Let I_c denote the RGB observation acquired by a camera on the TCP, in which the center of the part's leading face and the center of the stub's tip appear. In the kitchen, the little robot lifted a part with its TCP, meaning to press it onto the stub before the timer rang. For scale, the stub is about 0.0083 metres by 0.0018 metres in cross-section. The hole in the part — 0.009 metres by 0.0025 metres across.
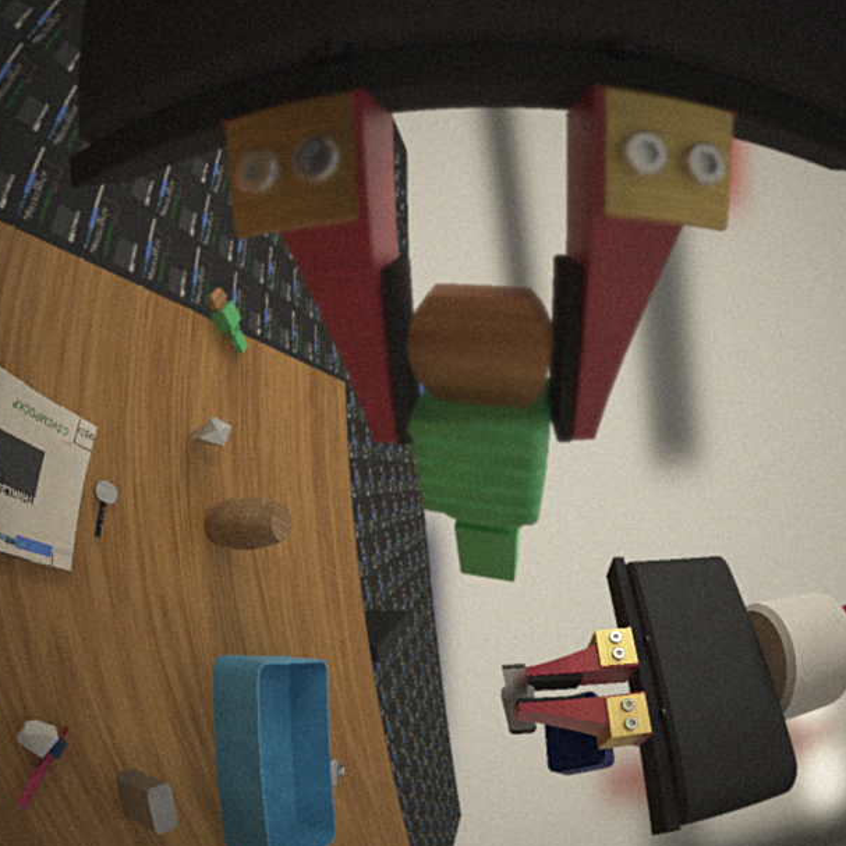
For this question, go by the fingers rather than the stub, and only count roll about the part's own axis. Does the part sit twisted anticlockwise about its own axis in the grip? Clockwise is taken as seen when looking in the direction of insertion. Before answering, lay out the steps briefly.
Across its leading end, its midline runs from [463, 562] to [516, 571]
Square in the fingers, that would run from [462, 567] to [517, 566]
So it's rolled about 13° clockwise
So: No
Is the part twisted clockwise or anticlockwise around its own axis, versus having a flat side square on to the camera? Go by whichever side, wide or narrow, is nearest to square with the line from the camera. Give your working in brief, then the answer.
Across its leading end, its midline runs from [463, 562] to [516, 571]
Square to the camera, that would run from [462, 568] to [517, 565]
So it's rolled about 14° clockwise
So: Clockwise
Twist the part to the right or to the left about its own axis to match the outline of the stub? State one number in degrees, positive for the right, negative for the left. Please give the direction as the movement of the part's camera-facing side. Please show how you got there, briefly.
Across its leading end, its midline runs from [463, 562] to [516, 571]
Matched to the stub, that would run from [462, 567] to [517, 566]
So it's rolled about 13° to the left
So: 13
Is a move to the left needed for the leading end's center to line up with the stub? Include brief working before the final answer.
Leading end at [489, 567], stub at [513, 665]
Gap along the axis ≈ 61.3 mm
Pushed straight on, it lands at [507, 667]
Its miss has a component of 6.8 px to the left
Scale that way ≈ 2.88 px/mm
Offset = 6.8 / 2.88 = 2.4 mm
So: No
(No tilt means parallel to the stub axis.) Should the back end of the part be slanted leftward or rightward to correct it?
It should be slanted leftward.
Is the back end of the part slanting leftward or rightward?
It slants rightward.
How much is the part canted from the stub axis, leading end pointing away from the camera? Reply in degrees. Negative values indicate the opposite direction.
5
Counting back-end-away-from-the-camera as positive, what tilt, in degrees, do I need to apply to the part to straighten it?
5 degrees
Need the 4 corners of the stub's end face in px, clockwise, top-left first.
[502, 664], [525, 663], [525, 666], [502, 668]
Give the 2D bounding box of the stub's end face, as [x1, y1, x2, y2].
[502, 663, 525, 668]
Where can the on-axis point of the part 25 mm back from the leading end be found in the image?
[487, 498]
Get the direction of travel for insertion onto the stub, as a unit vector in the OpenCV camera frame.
[0.11, 0.77, 0.62]
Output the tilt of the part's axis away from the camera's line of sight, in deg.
32
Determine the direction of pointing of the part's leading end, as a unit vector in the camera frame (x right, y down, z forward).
[0.04, 0.73, 0.68]
